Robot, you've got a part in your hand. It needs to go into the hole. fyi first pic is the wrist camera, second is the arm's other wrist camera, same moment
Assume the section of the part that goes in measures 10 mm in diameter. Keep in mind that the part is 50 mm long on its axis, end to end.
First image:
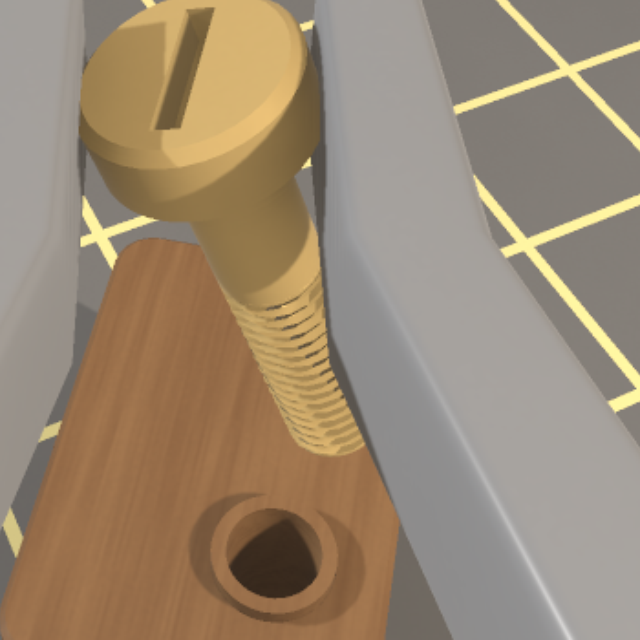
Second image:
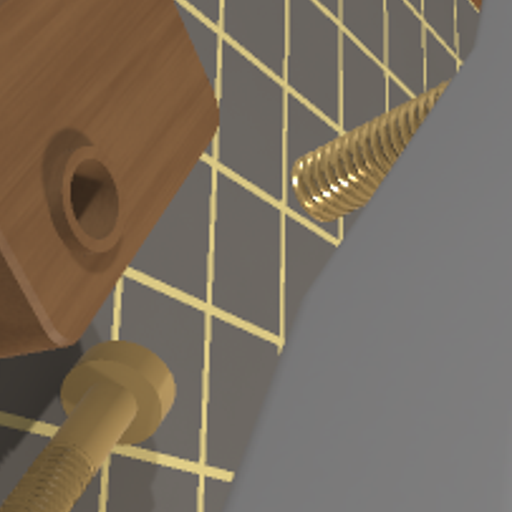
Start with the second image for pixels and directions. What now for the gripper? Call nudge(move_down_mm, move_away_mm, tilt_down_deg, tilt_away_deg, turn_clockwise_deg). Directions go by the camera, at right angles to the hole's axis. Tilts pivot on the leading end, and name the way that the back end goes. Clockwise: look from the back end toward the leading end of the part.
nudge(-4.5, -2.2, 14, 12, 0)
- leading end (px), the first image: (336, 415)
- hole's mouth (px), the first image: (274, 552)
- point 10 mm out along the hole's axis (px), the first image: (278, 508)
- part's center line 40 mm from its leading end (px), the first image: (220, 151)
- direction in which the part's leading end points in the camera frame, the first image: [0.31, 0.69, 0.66]
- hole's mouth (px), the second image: (95, 198)
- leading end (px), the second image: (315, 189)
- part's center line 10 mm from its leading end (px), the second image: (372, 160)
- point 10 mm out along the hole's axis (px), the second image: (162, 185)
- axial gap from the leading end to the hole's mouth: 31 mm
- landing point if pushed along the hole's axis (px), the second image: (109, 229)
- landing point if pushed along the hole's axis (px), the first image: (316, 563)

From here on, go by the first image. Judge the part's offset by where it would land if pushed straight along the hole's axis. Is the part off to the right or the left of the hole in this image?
The right

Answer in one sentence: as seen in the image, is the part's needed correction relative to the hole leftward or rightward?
Its needed correction is leftward.
